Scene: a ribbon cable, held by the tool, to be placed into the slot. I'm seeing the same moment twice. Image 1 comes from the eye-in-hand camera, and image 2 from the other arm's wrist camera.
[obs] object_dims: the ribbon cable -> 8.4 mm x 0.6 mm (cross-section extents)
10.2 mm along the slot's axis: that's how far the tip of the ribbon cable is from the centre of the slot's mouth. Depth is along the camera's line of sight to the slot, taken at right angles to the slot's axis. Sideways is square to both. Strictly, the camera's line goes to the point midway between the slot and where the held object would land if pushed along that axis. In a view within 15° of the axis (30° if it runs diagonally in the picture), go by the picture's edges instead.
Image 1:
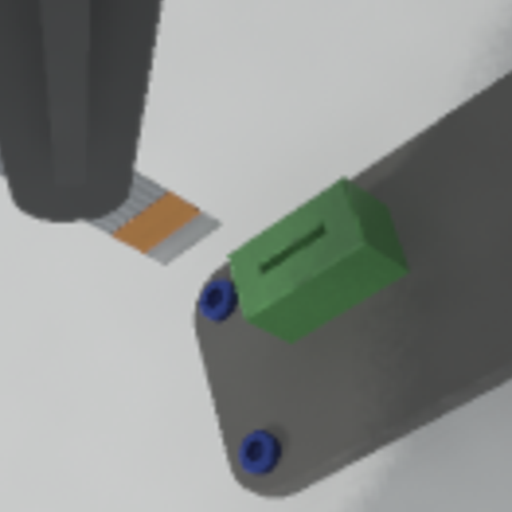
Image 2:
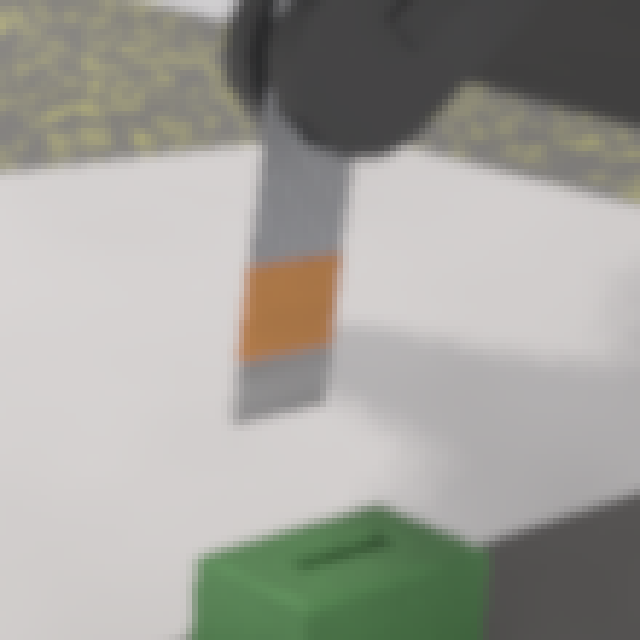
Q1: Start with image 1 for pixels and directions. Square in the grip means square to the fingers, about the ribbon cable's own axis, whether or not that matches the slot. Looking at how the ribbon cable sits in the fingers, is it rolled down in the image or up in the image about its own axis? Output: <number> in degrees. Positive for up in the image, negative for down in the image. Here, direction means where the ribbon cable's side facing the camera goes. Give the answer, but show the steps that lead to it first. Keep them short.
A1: Across its tip, its midline runs from (164, 263) to (221, 223)
Square in the fingers, that would run from (163, 257) to (222, 230)
So it's rolled about 13° up in the image
=> 13
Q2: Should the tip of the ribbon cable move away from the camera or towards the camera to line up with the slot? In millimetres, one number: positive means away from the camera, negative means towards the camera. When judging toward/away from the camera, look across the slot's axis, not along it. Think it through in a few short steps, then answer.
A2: Image 1: tip at (192, 243), slot at (291, 248)
Image 2: tip at (277, 413), slot at (344, 549)
Let g be the gap along the axis, d the offset away from image 1's camera, and s the offset downward in image 1
s ≈ 5.1 mm
In image 1 it looks 9.9 mm out along the axis: 0.67 g + 0.74 d - 0.02 s = 9.9
In image 2 it looks 7.8 mm out along the axis: 0.93 g + 0.03 d - 0.37 s = 7.8
Solving: g = 10.3 mm, d = 4.2 mm
=> -4.2
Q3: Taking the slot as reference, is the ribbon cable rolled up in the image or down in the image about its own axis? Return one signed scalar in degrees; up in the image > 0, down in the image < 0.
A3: 3
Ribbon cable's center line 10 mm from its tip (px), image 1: (137, 212)
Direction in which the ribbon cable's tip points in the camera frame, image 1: [0.64, 0.21, 0.74]
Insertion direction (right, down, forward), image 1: [0.67, 0.22, 0.71]
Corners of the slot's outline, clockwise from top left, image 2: (288, 561), (383, 532), (398, 538), (304, 568)
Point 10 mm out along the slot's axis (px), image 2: (356, 401)
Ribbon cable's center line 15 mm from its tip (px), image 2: (305, 178)
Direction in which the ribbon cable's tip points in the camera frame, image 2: [-0.09, 0.98, 0.15]
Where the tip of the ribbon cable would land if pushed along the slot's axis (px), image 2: (266, 568)
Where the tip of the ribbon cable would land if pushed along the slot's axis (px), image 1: (246, 273)
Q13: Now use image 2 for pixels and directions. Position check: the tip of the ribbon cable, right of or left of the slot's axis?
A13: Left
